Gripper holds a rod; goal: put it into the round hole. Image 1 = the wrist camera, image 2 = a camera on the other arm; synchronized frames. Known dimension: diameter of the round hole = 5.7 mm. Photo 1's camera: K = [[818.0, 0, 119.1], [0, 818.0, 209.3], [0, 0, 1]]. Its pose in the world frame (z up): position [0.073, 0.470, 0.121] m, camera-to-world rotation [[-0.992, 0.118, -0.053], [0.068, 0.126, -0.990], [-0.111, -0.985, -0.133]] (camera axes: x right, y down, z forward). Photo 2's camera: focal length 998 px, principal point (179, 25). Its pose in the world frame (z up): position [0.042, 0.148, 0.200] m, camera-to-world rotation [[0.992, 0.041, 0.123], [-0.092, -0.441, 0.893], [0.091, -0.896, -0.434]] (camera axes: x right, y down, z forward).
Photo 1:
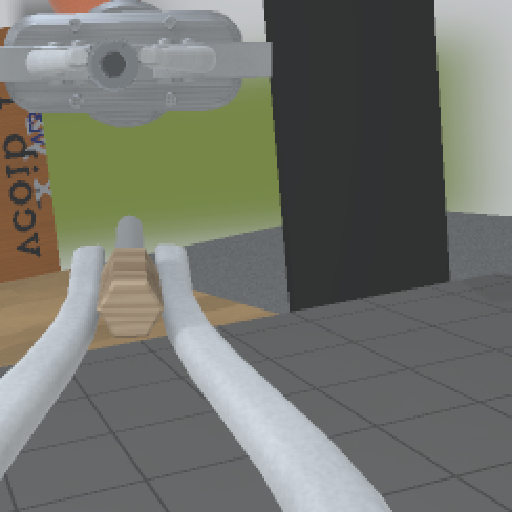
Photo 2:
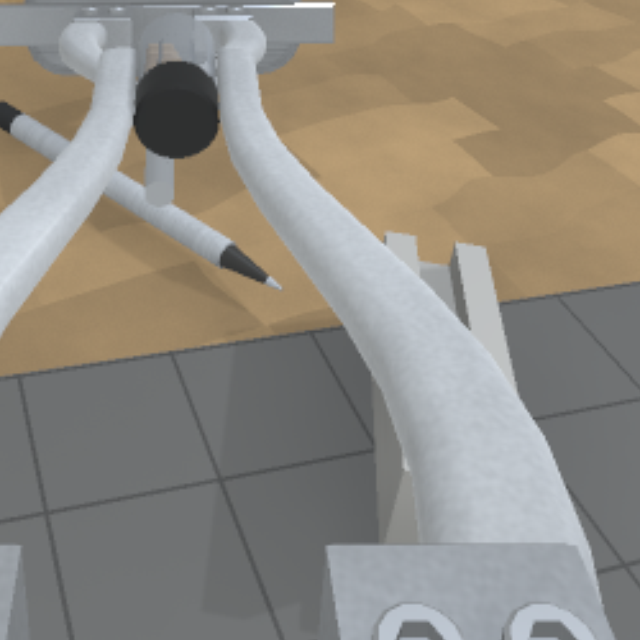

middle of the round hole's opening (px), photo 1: (112, 64)
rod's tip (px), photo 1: (129, 228)
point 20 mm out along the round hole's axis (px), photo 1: (109, 63)
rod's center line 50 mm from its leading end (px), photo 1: (130, 294)
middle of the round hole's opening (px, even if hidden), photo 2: (176, 47)
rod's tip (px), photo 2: (159, 194)
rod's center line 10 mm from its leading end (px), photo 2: (159, 165)
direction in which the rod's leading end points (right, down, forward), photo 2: [0.01, 0.39, -0.92]
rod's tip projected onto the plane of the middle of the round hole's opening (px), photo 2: (158, 231)
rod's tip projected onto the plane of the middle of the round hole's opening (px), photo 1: (130, 218)

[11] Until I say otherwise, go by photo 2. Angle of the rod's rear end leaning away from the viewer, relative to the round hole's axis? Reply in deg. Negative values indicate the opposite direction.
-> 1

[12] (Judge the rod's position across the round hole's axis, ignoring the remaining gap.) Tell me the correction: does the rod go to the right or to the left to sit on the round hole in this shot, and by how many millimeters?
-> To the right, 2.4 millimeters

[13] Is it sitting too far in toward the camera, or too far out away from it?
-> Too far out away from it

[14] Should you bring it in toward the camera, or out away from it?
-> In toward the camera
